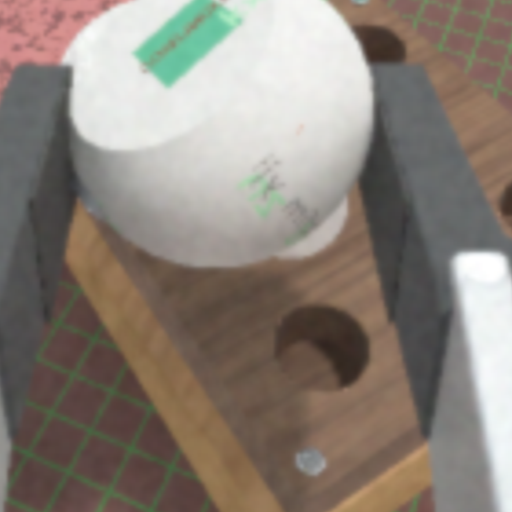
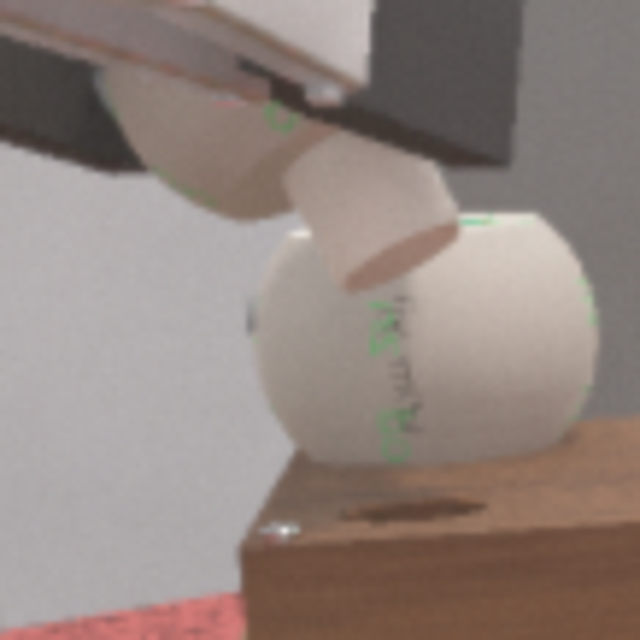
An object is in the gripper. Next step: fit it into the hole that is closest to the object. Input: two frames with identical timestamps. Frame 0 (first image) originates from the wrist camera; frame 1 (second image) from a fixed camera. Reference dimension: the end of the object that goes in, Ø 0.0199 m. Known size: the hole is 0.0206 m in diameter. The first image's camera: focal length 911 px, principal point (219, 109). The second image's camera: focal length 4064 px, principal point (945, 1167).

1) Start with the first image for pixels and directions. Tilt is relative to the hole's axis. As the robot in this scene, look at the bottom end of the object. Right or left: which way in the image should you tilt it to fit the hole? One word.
left
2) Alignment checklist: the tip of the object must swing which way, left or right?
left
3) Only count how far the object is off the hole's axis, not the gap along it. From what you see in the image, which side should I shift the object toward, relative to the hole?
The right
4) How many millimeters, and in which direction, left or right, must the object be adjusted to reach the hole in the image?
7.6 mm, right
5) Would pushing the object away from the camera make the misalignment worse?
Yes
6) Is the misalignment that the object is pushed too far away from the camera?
Yes
